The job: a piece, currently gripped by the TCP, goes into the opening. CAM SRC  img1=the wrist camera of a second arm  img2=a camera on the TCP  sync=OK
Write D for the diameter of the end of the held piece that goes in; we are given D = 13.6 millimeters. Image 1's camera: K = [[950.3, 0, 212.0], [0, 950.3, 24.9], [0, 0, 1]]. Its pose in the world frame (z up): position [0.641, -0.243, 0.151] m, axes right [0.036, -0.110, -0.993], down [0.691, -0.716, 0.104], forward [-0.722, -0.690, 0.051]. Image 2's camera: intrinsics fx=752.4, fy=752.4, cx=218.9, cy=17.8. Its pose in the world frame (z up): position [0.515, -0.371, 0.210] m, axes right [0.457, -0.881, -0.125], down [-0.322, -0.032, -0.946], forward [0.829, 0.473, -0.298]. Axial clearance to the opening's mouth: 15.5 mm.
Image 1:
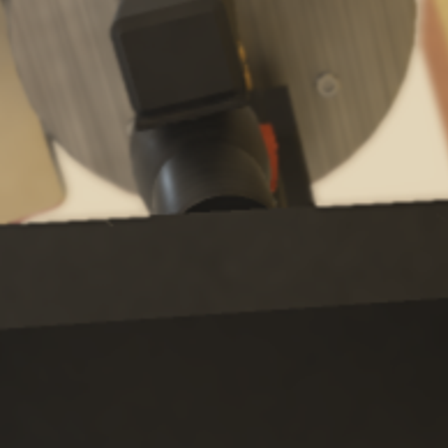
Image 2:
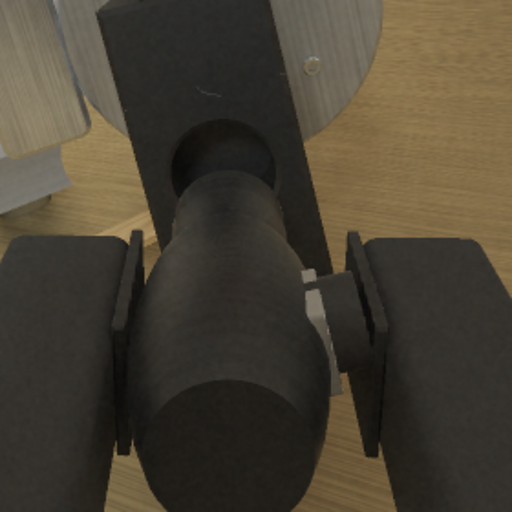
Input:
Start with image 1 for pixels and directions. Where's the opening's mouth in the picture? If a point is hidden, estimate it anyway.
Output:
[249, 330]
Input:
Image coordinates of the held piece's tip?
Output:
[225, 252]
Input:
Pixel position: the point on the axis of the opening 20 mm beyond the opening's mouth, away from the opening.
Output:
[219, 224]
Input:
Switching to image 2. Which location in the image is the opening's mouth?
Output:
[223, 175]
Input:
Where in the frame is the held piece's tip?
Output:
[228, 219]
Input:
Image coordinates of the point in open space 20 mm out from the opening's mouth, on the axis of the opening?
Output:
[221, 236]
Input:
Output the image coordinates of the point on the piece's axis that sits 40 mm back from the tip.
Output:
[228, 451]
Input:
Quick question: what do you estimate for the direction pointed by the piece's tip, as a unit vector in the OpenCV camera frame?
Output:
[0.01, -0.16, 0.99]
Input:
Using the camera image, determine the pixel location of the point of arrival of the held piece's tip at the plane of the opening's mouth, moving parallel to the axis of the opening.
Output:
[229, 174]
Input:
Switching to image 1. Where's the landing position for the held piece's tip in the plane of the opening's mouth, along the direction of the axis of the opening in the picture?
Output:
[249, 339]
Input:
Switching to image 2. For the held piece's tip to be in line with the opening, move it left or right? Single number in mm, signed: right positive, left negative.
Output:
-1
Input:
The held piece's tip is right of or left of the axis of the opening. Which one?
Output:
right
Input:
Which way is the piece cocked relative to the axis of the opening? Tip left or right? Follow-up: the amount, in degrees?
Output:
0°
